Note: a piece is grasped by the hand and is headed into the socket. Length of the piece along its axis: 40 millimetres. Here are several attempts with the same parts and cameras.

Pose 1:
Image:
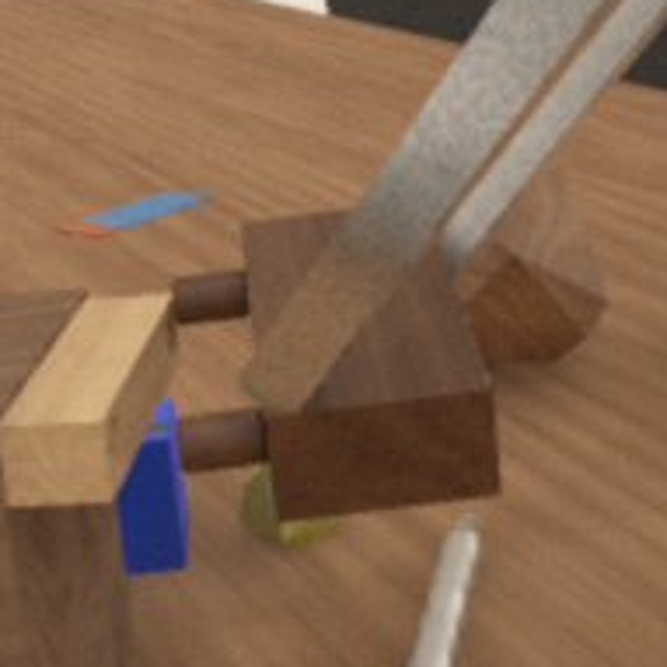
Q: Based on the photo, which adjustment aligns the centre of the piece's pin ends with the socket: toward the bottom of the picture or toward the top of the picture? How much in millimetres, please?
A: 2.5 mm down
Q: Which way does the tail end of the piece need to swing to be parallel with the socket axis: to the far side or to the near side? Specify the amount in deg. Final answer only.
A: 8° to the near side
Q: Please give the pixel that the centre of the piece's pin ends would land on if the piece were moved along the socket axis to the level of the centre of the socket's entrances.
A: (143, 370)

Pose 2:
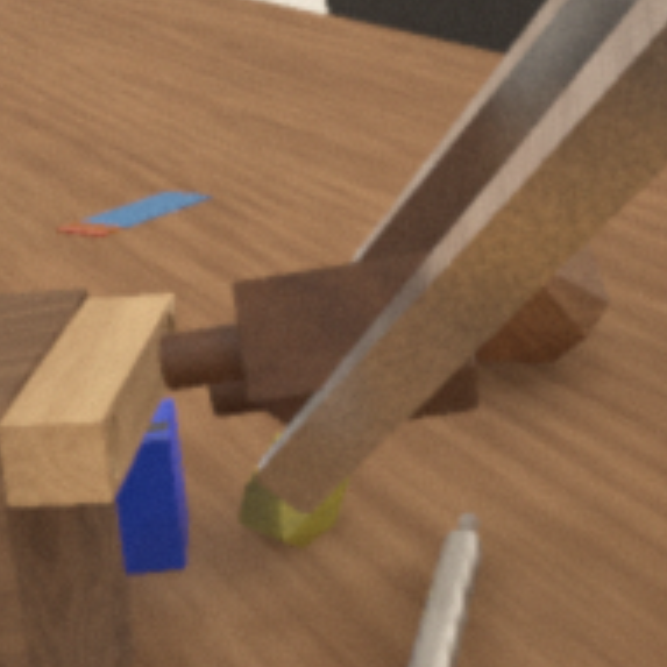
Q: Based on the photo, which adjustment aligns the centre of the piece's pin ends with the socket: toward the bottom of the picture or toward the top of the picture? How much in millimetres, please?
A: 0.8 mm down
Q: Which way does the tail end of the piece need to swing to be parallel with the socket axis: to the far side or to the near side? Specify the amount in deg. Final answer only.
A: 3° to the near side
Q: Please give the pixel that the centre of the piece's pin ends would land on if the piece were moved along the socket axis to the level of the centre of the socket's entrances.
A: (150, 382)

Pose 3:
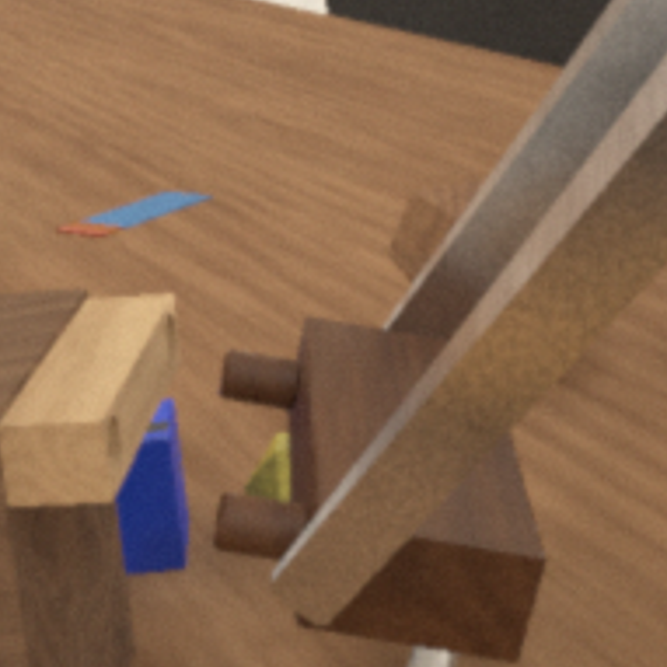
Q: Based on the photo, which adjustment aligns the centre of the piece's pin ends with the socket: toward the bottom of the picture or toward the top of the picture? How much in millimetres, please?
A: 7.9 mm up
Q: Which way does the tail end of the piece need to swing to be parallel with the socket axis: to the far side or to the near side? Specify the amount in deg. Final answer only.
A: 14° to the near side
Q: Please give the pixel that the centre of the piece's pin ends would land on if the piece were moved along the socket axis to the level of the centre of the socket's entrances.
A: (145, 444)
